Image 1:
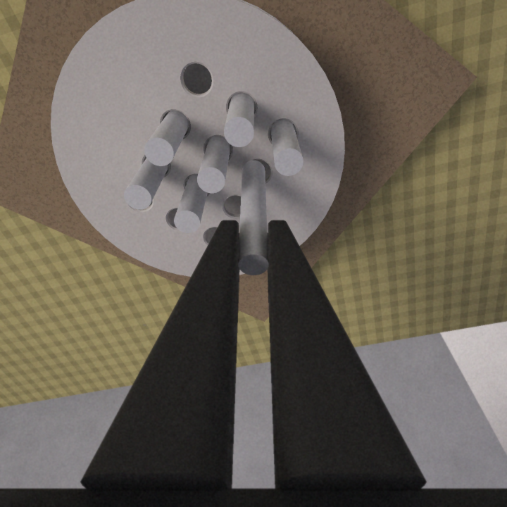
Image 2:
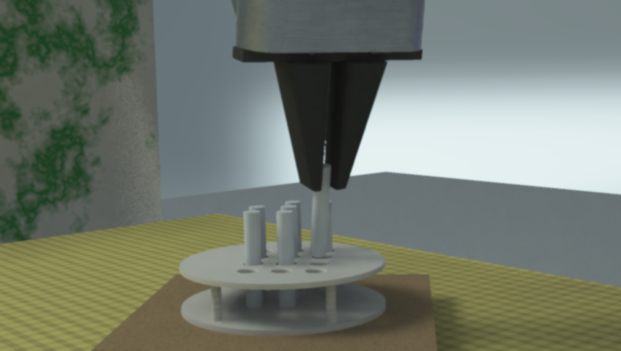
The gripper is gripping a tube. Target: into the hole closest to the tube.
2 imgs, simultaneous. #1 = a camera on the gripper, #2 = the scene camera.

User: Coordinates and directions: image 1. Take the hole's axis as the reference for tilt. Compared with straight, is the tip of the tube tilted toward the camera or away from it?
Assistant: The tip is tilted 10° toward the camera.

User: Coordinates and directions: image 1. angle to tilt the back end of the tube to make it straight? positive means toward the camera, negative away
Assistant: +10°

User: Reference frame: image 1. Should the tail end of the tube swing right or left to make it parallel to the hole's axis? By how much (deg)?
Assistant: 0°

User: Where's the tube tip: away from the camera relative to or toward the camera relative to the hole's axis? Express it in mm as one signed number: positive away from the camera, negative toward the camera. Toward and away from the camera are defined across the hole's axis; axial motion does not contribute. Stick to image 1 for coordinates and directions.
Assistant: -1.7

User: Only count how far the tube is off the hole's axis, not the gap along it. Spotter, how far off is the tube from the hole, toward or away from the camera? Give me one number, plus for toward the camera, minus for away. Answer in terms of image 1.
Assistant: +1.7 mm
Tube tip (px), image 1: (253, 169)
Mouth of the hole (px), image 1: (258, 172)
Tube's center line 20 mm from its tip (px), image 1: (253, 201)
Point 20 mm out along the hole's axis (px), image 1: (258, 196)
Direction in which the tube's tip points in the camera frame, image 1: [0.00, -0.70, 0.71]
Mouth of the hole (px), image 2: (322, 256)
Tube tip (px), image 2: (317, 255)
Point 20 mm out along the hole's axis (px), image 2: (321, 219)
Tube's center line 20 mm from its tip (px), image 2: (319, 219)
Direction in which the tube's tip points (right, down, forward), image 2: [-0.05, 0.96, 0.26]
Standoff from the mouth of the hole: 0.8 mm
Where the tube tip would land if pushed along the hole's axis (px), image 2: (317, 256)
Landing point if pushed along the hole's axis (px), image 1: (253, 168)

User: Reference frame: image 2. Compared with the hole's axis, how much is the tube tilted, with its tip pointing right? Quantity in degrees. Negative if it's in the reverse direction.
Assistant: -4

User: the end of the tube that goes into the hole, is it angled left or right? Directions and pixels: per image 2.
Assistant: left
